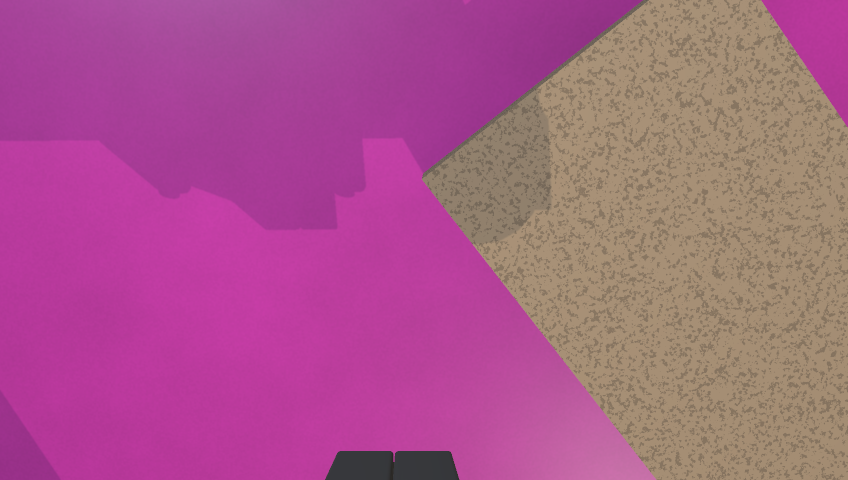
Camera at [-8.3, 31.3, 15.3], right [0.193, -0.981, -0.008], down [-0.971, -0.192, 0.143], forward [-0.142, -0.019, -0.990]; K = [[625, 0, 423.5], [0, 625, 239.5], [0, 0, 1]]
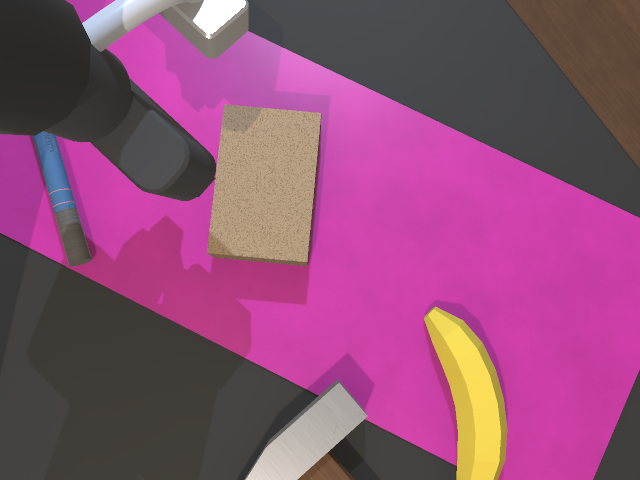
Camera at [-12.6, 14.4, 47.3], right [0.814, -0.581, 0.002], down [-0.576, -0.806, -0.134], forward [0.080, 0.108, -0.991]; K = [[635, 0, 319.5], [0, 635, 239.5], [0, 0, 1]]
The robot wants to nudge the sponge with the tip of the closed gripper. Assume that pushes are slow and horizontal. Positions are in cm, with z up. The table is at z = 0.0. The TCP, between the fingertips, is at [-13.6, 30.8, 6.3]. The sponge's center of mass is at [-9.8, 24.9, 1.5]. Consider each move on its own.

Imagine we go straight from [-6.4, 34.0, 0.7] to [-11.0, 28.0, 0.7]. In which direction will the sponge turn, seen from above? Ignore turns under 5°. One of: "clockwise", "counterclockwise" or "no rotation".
counterclockwise

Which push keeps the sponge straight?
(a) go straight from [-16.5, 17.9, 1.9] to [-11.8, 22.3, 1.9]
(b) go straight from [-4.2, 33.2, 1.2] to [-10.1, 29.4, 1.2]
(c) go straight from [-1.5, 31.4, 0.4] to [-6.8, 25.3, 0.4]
(a)
